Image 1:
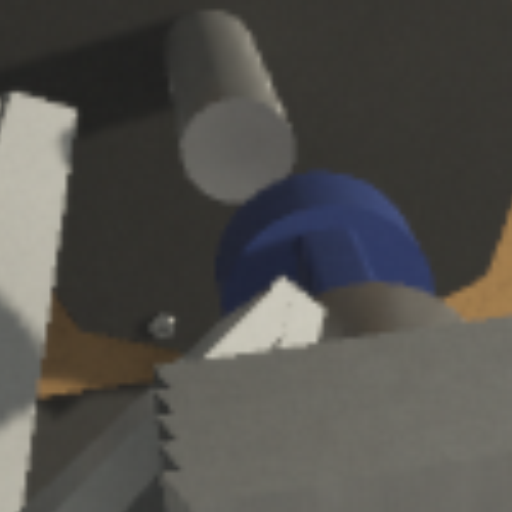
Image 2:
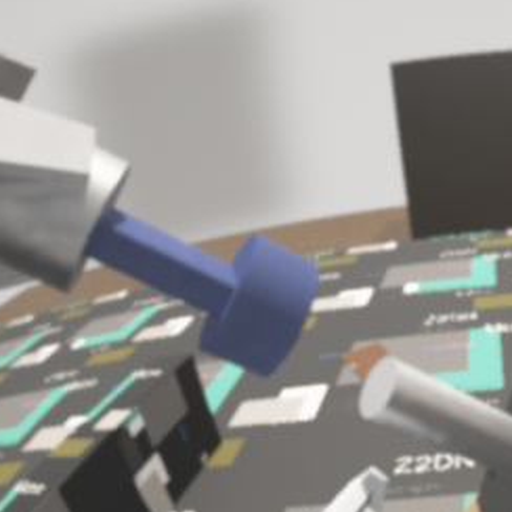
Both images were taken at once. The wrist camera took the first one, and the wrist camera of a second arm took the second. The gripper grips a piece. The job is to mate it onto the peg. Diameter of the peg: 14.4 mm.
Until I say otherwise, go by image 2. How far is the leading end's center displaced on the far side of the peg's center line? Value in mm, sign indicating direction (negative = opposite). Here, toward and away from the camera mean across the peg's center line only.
-8.3
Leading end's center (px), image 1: x=316, y=264
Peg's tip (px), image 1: x=239, y=150
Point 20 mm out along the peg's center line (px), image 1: x=252, y=195
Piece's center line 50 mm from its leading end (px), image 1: x=384, y=446
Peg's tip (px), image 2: x=378, y=387
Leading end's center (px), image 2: x=288, y=320
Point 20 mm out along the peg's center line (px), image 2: x=298, y=350
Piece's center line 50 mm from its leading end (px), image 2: x=48, y=204
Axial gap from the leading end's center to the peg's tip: 27.0 mm
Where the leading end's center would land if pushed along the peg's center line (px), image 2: x=402, y=375
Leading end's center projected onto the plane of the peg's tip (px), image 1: x=291, y=197
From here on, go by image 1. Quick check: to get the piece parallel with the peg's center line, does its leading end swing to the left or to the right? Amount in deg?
0 deg
